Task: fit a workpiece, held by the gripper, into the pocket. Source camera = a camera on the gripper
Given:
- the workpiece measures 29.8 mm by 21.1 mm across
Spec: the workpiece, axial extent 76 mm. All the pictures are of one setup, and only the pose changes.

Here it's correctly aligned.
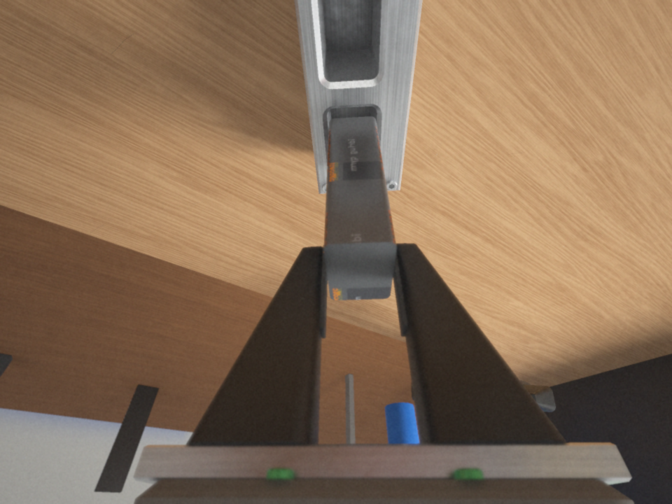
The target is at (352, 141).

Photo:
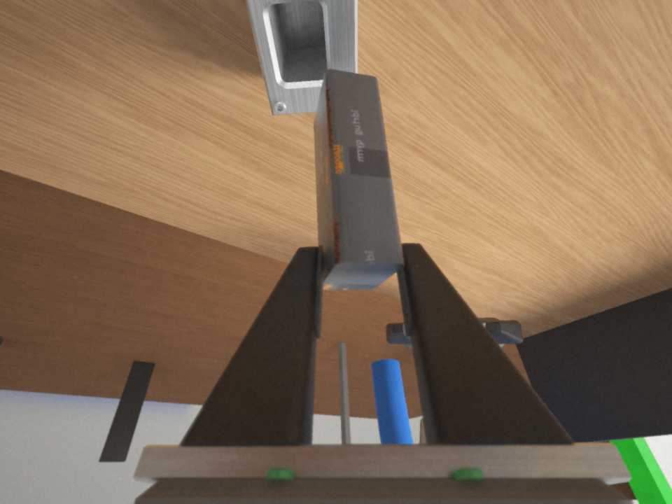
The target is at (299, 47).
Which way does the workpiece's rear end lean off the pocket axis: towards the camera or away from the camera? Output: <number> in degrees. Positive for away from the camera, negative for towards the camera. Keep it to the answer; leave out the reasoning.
15.0
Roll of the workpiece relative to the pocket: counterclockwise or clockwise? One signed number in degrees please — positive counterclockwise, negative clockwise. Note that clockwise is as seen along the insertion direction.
-15.8
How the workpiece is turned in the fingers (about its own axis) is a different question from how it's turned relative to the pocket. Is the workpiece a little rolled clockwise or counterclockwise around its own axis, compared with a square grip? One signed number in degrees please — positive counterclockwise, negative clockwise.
-16.5
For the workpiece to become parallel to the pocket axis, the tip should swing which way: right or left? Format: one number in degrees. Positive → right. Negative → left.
1.8
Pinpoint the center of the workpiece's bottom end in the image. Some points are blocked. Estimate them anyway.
(343, 104)

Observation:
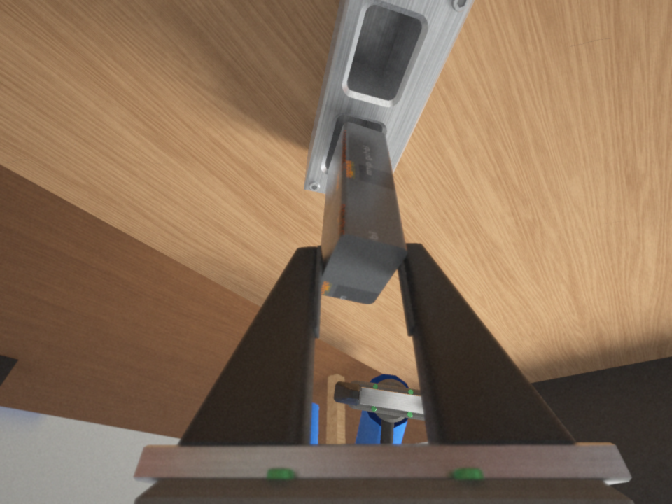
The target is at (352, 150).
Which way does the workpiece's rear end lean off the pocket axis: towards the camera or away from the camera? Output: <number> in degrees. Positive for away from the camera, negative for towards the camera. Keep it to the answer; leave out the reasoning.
-3.9
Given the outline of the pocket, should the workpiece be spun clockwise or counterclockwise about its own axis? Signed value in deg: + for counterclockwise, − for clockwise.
2.7
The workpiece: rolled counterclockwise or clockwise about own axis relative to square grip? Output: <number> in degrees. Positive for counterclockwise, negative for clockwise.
-20.7
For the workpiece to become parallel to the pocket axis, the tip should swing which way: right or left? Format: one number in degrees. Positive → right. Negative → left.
-1.1
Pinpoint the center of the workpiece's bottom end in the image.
(355, 156)

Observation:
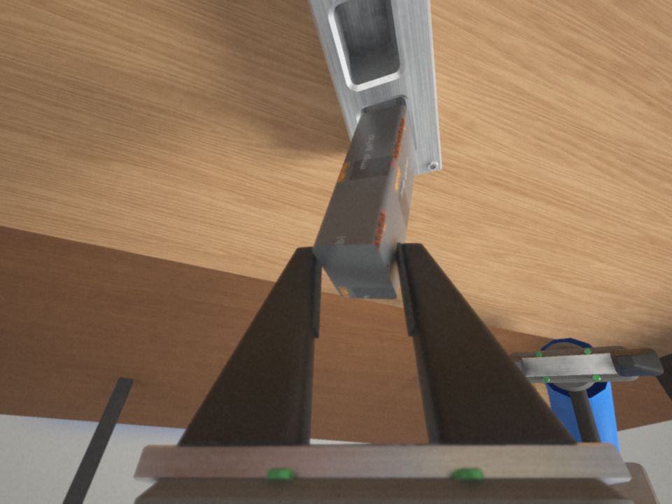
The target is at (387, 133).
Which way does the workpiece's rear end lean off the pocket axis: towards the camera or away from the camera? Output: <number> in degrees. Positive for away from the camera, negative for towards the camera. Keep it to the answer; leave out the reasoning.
0.3
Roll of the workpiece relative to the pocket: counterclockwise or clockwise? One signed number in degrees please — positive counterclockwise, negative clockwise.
2.7
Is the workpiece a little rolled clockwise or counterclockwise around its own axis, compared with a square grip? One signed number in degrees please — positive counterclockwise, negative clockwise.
17.4
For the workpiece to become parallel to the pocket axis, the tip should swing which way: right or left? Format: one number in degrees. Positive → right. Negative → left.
-14.2
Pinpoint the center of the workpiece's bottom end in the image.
(389, 139)

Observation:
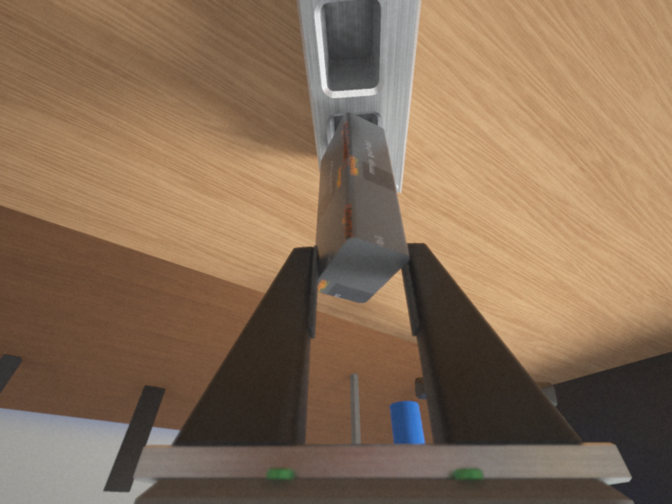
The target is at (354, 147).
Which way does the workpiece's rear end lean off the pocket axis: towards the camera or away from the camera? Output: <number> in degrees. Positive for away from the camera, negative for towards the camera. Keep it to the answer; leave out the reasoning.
0.0
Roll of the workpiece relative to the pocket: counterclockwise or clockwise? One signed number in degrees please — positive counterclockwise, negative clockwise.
-29.6
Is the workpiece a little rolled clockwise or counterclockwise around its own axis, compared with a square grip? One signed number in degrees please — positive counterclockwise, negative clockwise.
-28.7
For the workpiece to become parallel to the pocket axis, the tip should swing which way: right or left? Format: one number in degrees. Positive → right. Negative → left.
0.0
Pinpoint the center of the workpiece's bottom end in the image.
(351, 147)

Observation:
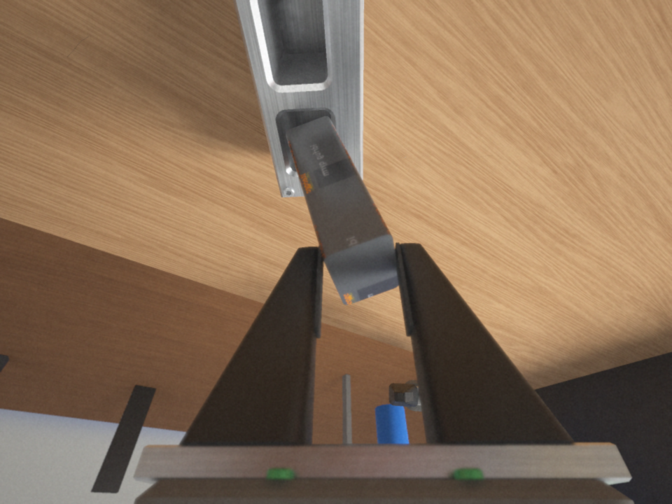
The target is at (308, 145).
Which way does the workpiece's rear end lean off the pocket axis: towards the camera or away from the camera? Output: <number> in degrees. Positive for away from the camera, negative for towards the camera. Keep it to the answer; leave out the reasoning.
-2.8
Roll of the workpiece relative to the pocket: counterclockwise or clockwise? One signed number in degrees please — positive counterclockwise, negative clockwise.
10.6
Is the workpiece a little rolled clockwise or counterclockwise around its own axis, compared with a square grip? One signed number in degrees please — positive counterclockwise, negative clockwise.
10.6
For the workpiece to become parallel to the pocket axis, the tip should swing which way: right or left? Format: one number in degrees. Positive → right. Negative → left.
14.6
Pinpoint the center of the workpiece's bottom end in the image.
(316, 151)

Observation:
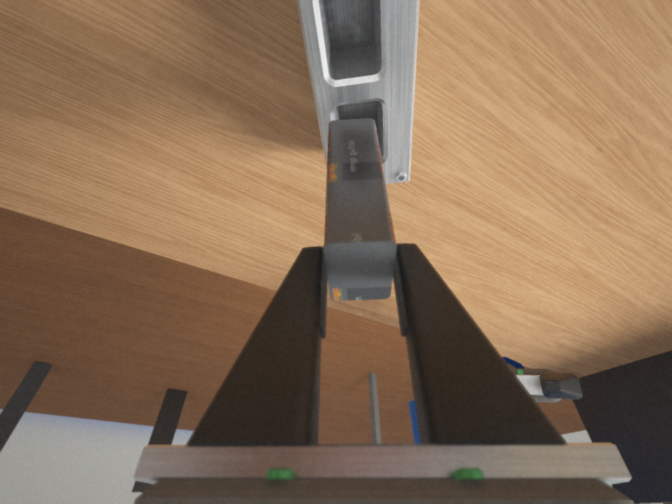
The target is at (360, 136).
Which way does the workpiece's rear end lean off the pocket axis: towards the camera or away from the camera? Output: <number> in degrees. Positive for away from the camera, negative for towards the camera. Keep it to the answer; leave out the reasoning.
-0.8
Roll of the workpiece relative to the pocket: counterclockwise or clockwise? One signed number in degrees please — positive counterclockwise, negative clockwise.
-4.2
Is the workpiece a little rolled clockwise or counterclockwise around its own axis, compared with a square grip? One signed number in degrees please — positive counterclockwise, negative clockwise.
0.0
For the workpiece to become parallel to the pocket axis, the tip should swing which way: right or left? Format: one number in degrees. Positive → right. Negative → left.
0.3
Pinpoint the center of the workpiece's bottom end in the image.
(352, 149)

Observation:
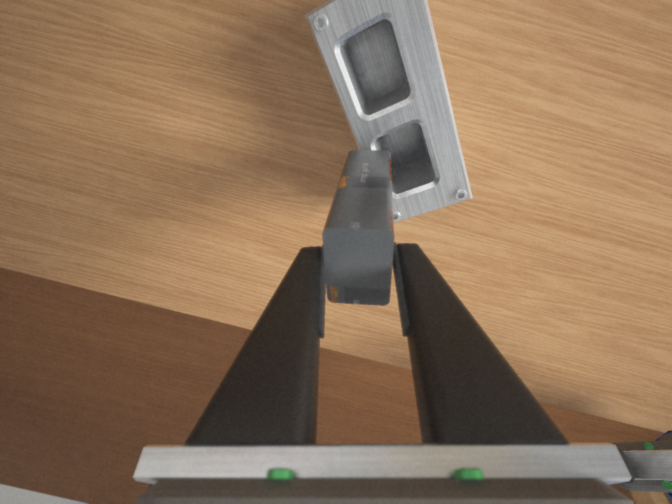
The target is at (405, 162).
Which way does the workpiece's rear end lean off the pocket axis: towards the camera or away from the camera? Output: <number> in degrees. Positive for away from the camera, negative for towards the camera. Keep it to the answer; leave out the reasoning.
-0.5
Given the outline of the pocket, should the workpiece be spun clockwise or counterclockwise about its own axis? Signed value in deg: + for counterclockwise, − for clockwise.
21.8
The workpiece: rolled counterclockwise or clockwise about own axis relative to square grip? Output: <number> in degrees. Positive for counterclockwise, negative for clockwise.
-0.7
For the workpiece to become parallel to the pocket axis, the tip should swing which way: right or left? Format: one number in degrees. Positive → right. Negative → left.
-0.6
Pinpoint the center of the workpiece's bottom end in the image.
(368, 179)
